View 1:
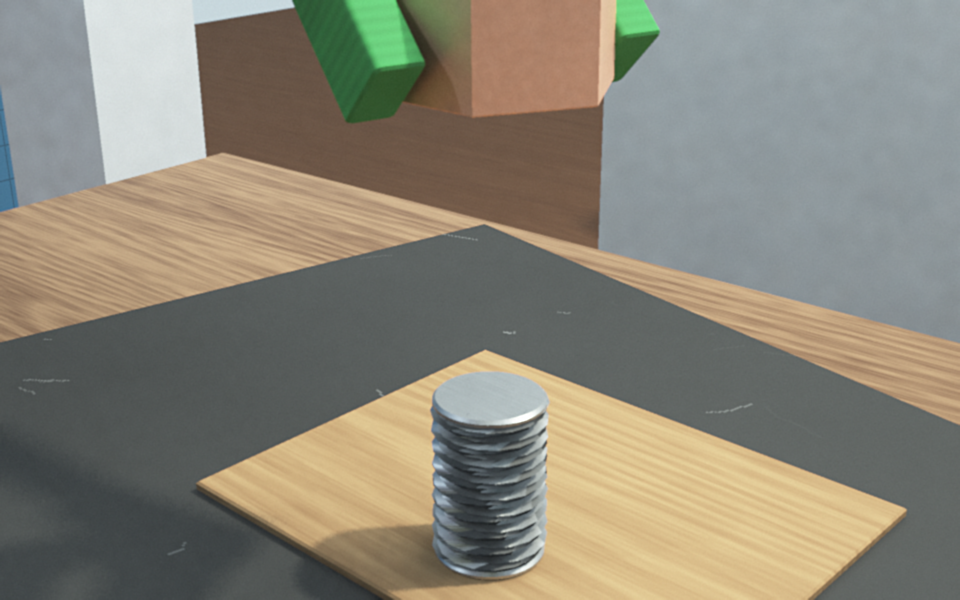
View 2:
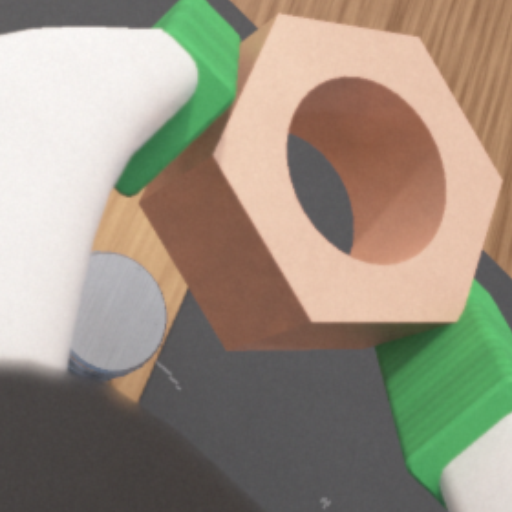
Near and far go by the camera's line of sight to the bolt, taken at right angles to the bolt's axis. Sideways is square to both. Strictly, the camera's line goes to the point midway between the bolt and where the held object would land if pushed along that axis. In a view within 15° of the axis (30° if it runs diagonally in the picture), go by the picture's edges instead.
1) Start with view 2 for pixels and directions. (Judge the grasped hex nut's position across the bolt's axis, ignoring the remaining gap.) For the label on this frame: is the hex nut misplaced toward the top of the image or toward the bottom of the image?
Top

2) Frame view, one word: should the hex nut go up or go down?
down
